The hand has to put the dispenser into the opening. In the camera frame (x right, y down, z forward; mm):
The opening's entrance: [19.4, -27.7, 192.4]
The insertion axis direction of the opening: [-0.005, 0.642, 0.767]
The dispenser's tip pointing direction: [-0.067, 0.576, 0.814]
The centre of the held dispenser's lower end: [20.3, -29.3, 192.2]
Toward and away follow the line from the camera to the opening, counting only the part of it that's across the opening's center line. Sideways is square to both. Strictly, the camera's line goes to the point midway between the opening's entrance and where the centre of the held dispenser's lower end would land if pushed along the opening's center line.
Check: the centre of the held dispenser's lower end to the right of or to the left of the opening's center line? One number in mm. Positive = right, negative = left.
1
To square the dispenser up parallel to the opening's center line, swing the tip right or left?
Right
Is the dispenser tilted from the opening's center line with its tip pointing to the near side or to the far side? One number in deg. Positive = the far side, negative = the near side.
4
